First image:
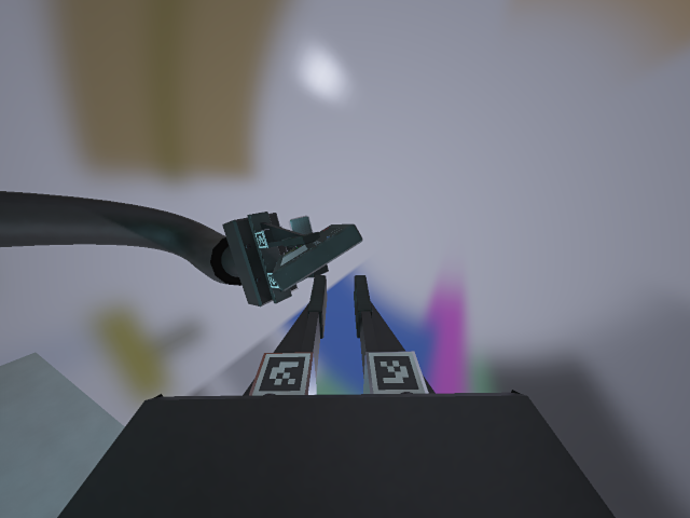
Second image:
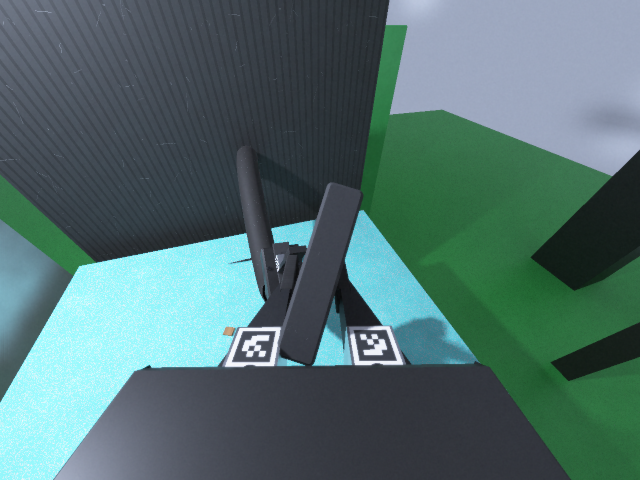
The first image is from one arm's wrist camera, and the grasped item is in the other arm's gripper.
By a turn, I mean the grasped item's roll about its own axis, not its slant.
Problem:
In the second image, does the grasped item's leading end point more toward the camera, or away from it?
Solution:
away

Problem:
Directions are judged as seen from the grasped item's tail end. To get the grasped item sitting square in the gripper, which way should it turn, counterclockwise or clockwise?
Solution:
counterclockwise

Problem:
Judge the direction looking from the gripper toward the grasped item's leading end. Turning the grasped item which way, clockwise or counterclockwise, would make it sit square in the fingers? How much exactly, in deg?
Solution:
18 degrees counterclockwise
